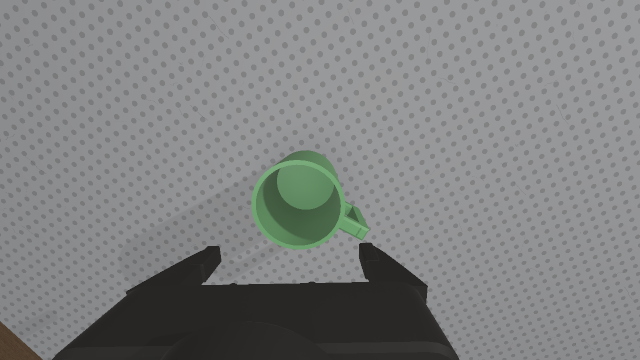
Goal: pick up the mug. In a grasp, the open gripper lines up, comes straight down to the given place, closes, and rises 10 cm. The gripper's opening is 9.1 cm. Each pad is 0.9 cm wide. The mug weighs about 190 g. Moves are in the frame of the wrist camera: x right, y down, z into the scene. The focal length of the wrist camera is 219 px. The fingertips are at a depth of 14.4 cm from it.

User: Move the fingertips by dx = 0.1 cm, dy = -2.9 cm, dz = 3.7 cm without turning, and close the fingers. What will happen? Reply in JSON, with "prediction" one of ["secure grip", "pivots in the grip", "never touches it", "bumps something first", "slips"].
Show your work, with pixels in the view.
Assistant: Open fingertips: [241, 203] and [351, 201]
Their height above the table: 7.3 cm
Way in: clear.
The fingers overlap it by 1.4 cm from their tips.
Width at the pads: 7.0 cm
Once gripped, the pads press on it head-on.
Weight: about 190 g
Center of mass: [308, 193], 0.8 cm horizontally from the middle of where it's gripped
The pads can hold that.
Answer: {"prediction": "secure grip"}
